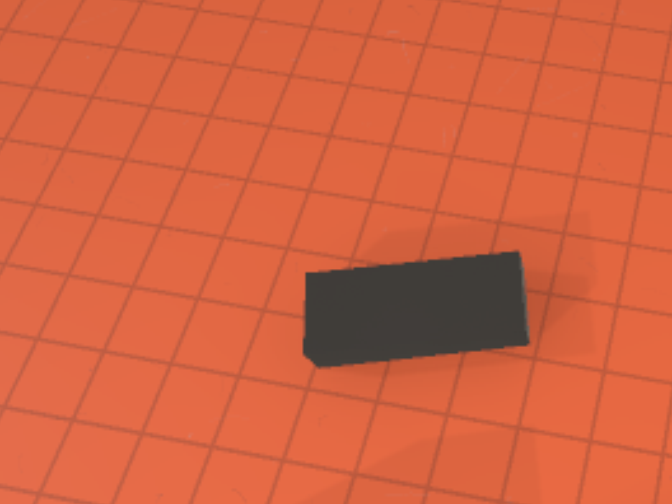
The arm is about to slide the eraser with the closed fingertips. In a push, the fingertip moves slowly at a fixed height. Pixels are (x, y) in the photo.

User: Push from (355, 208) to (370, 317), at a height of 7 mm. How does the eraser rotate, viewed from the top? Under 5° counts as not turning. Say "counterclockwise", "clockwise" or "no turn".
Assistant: counterclockwise
